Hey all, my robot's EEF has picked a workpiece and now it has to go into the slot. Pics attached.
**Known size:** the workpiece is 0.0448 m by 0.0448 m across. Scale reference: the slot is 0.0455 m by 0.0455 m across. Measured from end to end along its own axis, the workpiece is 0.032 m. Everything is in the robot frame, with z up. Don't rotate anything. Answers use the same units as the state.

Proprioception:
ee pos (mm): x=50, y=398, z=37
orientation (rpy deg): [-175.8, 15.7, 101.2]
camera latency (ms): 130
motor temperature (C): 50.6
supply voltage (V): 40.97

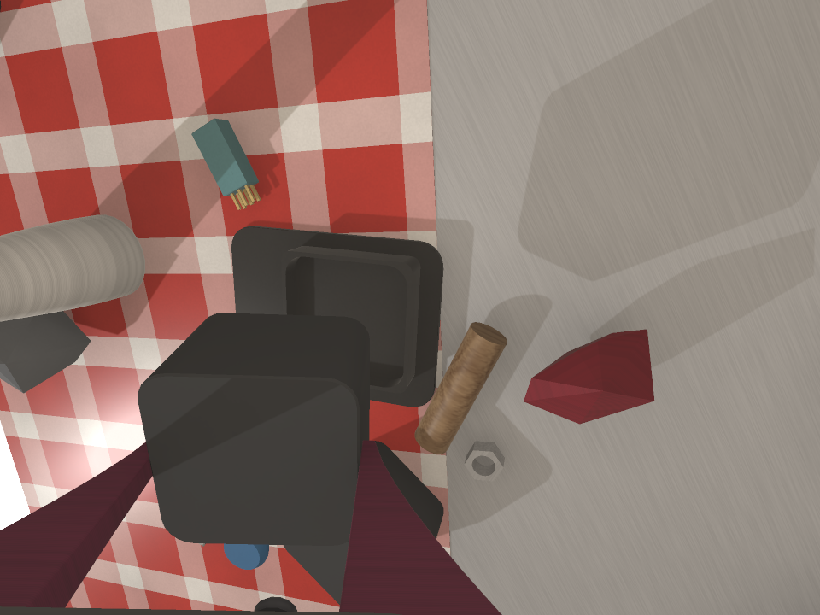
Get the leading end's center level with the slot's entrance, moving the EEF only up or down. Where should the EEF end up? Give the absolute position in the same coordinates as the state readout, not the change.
x=50, y=398, z=-6
